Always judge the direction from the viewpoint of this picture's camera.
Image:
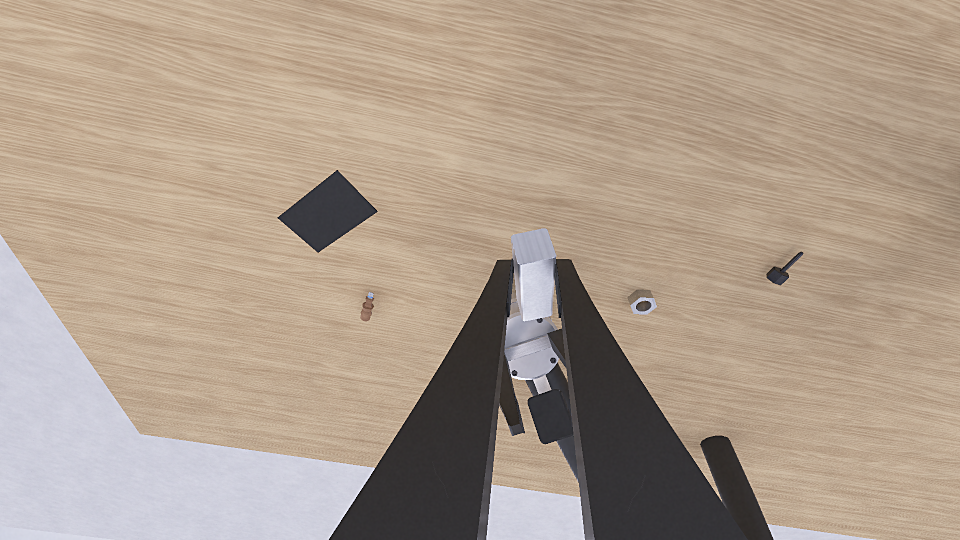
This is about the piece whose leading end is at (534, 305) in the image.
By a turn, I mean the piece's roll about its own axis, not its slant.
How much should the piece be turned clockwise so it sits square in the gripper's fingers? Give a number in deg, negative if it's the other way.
13
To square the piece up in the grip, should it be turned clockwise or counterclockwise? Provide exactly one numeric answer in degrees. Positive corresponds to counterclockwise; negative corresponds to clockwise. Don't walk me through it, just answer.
-13
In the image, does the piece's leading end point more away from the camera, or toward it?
away
